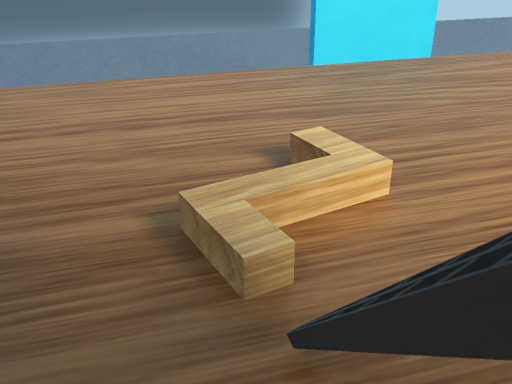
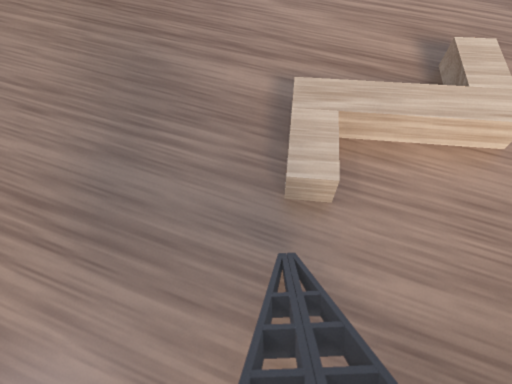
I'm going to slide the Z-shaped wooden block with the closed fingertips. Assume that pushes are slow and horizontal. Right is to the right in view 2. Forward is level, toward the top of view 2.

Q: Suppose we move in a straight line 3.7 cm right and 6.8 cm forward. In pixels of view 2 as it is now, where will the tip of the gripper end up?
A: (353, 126)

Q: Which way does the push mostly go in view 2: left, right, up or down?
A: up

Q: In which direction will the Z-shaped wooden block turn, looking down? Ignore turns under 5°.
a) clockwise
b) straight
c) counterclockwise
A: a
